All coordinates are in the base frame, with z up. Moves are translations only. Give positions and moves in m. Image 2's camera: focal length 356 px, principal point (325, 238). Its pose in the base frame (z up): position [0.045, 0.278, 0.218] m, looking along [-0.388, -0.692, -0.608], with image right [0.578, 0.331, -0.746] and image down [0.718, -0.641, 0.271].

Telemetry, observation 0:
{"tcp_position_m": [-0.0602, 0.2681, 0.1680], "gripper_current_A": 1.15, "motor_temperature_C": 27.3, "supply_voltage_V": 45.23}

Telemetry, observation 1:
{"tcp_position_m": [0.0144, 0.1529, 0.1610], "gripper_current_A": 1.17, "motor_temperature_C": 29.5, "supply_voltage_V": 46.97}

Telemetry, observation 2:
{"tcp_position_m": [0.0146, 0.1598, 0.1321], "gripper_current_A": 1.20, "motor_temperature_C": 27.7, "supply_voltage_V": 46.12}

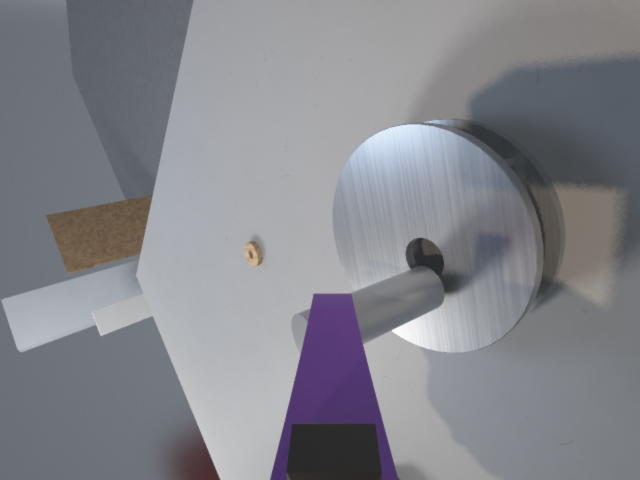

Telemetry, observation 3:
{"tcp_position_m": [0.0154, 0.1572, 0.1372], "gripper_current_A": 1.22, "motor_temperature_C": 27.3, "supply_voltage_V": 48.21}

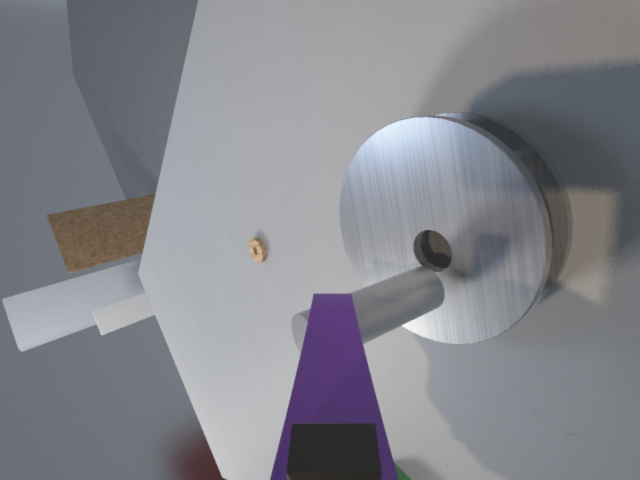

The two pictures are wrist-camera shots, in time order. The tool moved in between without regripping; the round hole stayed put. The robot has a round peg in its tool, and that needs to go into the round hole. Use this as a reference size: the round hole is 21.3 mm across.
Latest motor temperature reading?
27.3 C
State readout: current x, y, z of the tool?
[0.0154, 0.1572, 0.1372]
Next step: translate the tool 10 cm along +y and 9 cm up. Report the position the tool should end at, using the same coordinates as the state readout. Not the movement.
[0.0154, 0.2572, 0.2272]
